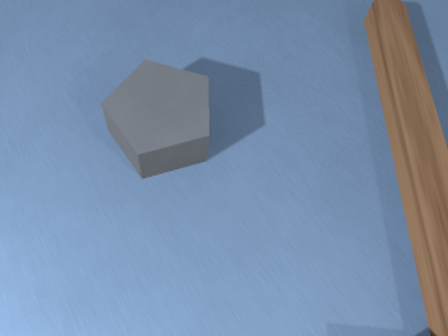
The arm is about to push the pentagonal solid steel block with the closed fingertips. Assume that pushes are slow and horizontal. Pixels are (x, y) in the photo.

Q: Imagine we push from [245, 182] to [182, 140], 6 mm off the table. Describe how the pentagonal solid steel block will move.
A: It slides along with almost no turn.
